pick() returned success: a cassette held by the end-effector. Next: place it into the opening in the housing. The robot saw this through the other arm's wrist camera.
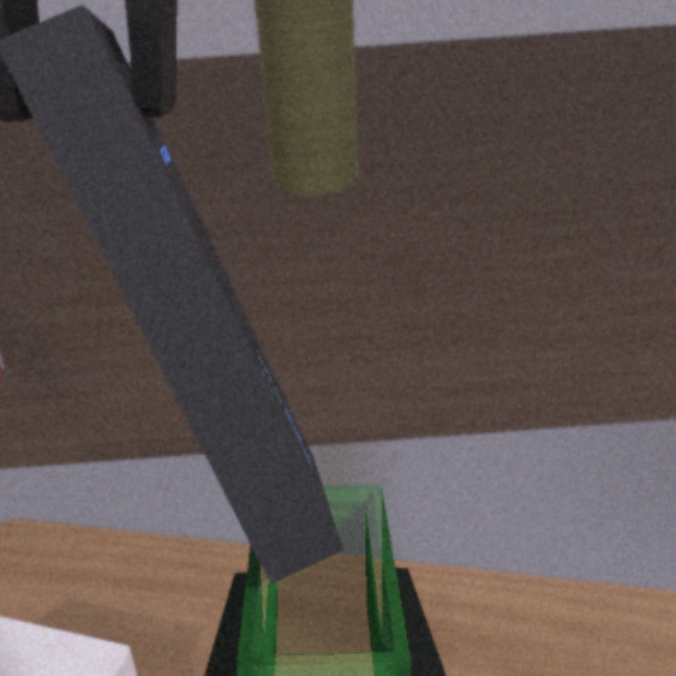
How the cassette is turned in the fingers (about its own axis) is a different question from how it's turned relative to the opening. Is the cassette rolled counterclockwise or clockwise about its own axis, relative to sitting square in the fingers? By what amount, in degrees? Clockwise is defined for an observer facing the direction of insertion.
Counterclockwise, 7.8°
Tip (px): [295, 514]
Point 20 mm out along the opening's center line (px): [316, 406]
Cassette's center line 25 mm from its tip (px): [210, 339]
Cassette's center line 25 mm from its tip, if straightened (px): [288, 325]
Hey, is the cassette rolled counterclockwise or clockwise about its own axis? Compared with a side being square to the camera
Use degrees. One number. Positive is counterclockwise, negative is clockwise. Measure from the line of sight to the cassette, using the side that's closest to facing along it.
-6.5
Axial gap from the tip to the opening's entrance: 3 mm
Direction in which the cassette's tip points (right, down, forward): [0.39, 0.89, 0.23]
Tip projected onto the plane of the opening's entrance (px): [296, 532]
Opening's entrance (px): [321, 560]
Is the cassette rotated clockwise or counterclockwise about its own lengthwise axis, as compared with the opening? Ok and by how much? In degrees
Counterclockwise, 8.4°
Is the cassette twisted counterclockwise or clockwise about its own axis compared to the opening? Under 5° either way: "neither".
Counterclockwise
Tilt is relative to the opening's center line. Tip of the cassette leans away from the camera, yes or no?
No
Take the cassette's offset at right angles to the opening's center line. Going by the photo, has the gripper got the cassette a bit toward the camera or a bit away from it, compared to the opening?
A bit away from the camera, 6 mm.
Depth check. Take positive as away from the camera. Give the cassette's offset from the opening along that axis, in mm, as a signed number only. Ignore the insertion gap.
+6
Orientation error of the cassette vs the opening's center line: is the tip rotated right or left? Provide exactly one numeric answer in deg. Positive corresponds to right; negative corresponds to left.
21.6
